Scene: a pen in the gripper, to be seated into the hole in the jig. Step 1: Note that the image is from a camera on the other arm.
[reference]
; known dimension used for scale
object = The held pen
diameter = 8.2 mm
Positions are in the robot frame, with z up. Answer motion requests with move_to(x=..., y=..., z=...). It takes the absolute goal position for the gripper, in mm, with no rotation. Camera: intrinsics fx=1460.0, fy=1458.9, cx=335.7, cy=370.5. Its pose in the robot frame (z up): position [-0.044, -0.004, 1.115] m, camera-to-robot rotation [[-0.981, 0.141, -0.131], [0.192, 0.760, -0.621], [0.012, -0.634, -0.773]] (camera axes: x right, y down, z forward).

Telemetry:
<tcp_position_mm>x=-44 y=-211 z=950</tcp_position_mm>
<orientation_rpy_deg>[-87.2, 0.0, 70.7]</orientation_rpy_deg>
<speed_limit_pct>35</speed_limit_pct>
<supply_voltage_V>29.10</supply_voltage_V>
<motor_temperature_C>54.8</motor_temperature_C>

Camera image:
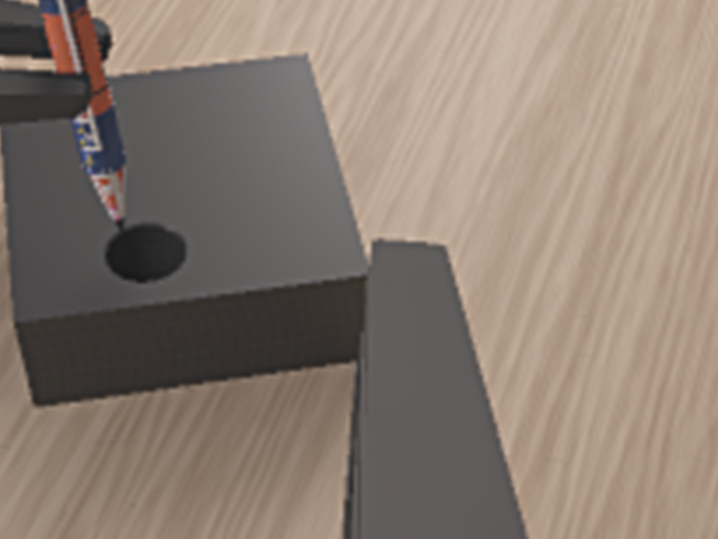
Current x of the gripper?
-44
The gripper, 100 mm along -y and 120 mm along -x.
move_to(x=-164, y=-311, z=950)
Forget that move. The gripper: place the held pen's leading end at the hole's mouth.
move_to(x=-48, y=-210, z=945)
